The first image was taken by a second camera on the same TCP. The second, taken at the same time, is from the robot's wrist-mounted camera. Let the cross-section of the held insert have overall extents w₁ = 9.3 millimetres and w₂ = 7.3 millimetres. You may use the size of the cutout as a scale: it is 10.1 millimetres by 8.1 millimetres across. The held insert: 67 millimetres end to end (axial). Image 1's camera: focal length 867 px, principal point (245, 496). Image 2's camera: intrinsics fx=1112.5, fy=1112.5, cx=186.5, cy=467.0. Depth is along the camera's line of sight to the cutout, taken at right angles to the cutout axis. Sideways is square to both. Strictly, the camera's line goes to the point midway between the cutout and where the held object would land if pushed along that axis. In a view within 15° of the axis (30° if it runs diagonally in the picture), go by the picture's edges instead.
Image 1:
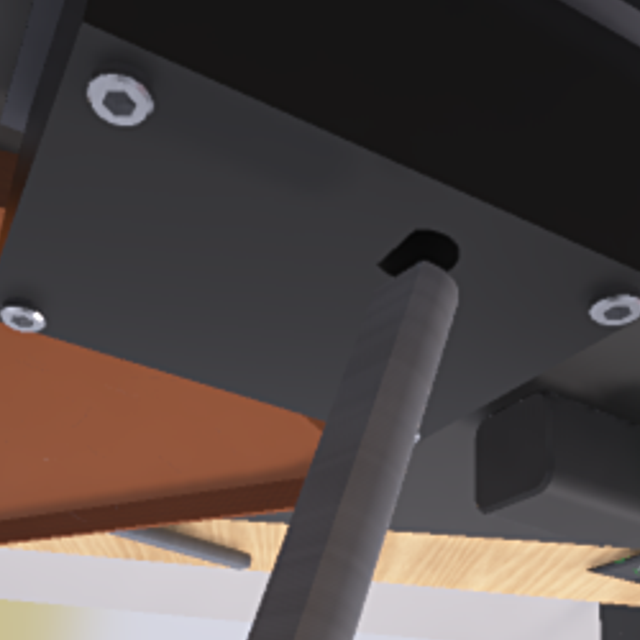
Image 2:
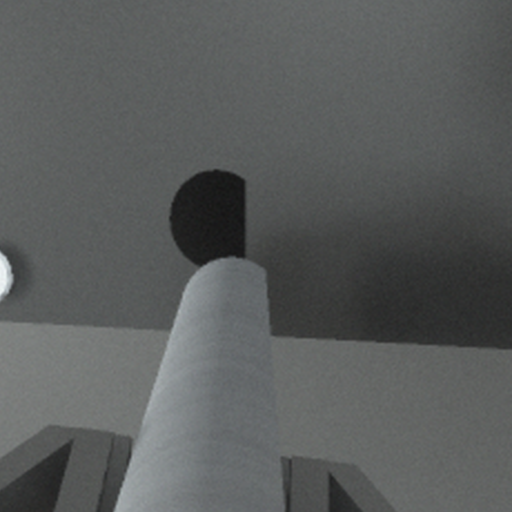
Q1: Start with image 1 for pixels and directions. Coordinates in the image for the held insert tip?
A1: (415, 290)
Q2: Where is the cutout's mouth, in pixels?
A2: (416, 255)
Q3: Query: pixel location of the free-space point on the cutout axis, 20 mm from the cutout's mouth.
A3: (411, 404)
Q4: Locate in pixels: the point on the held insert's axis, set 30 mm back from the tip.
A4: (334, 530)
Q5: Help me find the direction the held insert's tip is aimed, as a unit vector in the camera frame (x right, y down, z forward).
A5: [0.33, -0.84, 0.43]
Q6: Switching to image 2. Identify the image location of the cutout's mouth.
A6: (216, 220)
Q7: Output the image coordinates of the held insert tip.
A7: (231, 307)
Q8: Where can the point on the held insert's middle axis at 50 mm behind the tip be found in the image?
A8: (215, 491)
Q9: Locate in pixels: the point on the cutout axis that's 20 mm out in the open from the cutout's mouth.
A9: (149, 249)
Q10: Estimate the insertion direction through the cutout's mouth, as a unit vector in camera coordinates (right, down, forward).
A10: [0.31, -0.32, 0.89]
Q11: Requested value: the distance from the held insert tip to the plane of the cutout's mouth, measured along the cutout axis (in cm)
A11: 1.0 cm
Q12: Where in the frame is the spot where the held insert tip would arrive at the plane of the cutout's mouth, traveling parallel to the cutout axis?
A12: (259, 287)
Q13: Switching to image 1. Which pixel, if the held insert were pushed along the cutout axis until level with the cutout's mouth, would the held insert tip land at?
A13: (418, 211)
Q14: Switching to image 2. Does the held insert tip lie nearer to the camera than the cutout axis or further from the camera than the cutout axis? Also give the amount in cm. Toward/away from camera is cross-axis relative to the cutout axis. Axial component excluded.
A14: Nearer, 0.1 cm
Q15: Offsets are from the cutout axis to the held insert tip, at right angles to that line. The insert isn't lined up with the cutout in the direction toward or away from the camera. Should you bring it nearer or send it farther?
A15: Farther
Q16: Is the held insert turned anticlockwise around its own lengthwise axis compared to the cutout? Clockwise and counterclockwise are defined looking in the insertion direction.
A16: No
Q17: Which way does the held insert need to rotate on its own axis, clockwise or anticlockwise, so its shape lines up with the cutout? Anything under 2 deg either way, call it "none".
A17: Anticlockwise
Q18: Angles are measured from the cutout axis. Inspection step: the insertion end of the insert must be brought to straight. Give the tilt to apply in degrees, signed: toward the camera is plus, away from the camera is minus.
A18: 13.5°
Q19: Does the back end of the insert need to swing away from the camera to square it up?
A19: Yes
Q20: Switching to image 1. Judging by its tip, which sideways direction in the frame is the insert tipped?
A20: Right
